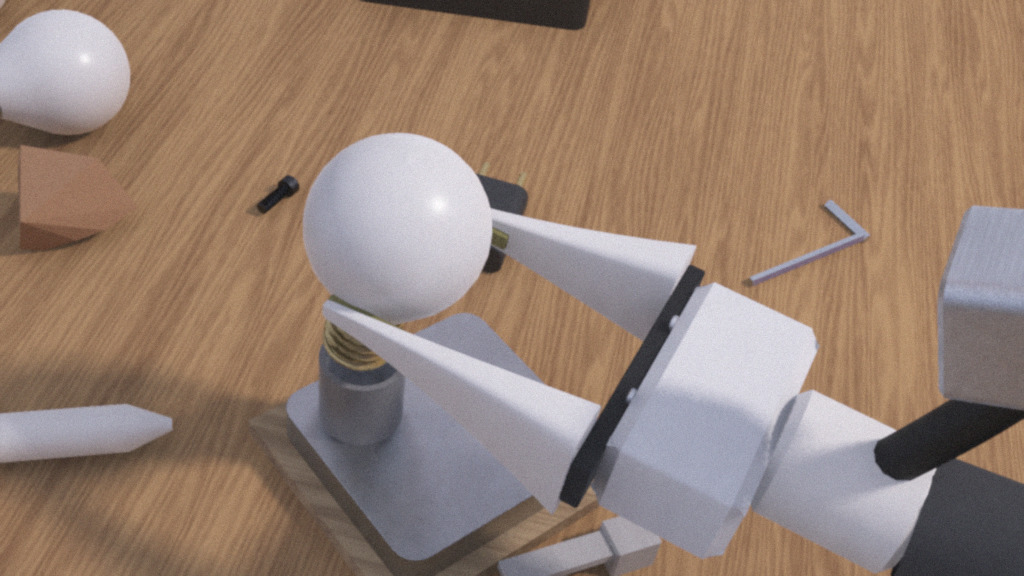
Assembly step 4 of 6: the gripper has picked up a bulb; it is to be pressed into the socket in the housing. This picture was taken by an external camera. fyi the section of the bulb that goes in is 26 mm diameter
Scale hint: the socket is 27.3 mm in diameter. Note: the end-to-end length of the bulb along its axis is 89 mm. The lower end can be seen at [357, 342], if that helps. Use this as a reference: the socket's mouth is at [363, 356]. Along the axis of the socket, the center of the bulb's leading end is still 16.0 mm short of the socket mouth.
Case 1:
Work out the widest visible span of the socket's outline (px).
76 px
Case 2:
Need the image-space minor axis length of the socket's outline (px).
57 px
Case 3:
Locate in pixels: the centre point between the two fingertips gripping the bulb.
[377, 248]
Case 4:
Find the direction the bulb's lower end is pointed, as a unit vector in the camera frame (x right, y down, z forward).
[-0.30, 0.63, 0.72]
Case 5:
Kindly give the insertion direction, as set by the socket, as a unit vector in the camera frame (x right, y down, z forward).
[-0.12, 0.69, 0.71]
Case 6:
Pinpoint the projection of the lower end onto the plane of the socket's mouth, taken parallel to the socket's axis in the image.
[356, 372]
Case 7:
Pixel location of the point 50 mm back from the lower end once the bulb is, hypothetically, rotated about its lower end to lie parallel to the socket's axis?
[362, 238]
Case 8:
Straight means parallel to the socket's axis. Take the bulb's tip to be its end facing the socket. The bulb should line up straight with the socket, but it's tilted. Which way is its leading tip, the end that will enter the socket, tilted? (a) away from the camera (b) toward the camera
a
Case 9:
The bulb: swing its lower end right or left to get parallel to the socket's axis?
right
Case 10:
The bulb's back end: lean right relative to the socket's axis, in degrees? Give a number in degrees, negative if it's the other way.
11
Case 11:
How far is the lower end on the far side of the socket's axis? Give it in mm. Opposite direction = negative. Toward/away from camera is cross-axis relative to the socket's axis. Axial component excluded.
-7.4
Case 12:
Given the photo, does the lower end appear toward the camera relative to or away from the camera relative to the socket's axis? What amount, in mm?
toward, 7.4 mm
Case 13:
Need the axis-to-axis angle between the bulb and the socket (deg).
11°
